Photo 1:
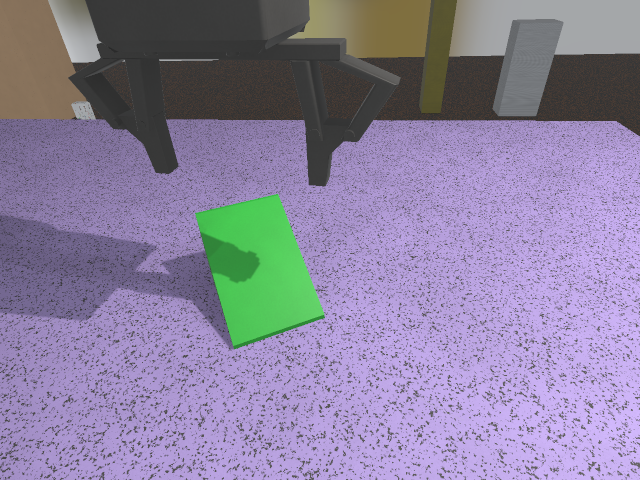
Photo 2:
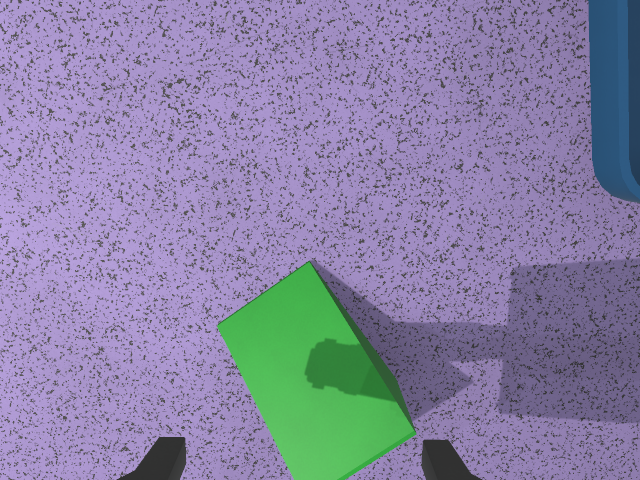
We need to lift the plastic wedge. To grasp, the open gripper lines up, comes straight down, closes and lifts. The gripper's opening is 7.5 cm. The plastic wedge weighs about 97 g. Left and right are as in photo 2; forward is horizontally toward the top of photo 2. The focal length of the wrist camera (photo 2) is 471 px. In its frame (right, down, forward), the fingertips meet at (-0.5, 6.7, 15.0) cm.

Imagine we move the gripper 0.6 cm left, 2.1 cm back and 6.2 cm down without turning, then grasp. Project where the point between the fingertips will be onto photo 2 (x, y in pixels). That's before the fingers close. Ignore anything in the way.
(293, 407)

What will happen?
A finger hits the plastic wedge on the way in.

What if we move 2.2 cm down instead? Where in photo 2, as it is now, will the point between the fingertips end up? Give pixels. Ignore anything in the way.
(306, 414)

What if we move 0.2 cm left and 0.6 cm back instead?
(298, 469)

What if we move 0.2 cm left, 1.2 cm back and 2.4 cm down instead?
(301, 440)

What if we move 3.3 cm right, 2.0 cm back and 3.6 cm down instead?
(387, 438)

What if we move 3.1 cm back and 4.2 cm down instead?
(306, 455)

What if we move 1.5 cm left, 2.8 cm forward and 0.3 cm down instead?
(255, 367)
